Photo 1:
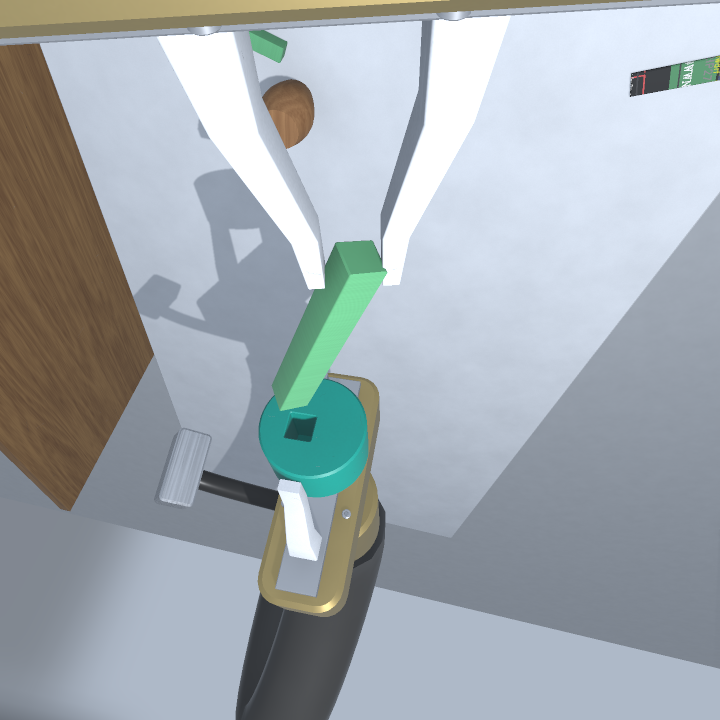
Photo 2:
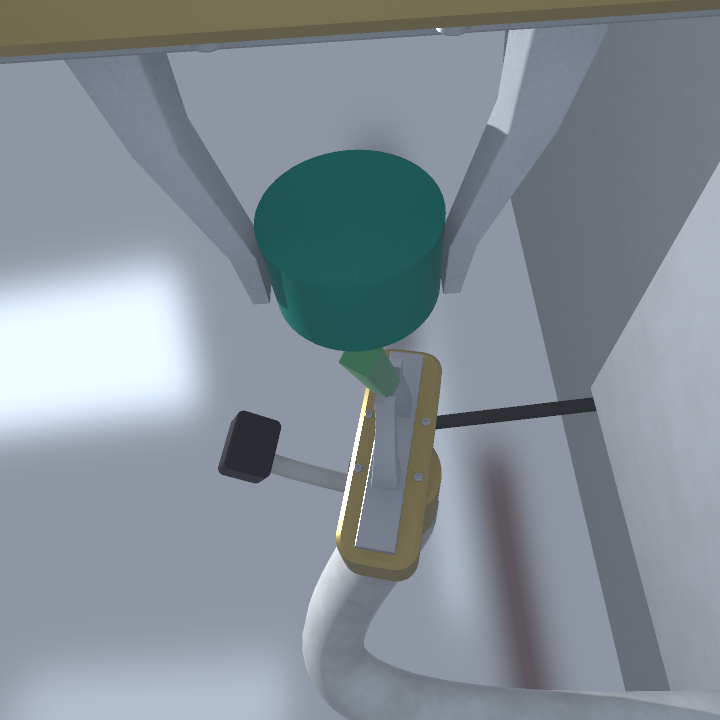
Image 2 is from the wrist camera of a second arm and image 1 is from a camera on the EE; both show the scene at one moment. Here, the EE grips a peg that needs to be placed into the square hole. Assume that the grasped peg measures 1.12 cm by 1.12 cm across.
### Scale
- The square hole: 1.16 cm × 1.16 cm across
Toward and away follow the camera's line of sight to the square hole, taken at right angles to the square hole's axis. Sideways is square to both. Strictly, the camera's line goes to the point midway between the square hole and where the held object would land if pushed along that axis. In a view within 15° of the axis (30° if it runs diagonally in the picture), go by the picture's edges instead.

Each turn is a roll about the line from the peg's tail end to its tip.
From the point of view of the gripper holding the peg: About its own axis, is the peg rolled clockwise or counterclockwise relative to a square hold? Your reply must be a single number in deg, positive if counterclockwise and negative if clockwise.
20
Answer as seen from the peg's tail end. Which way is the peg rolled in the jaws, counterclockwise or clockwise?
counterclockwise
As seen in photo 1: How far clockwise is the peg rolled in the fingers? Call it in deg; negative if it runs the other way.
-20
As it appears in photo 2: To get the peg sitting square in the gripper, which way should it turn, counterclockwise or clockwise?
counterclockwise
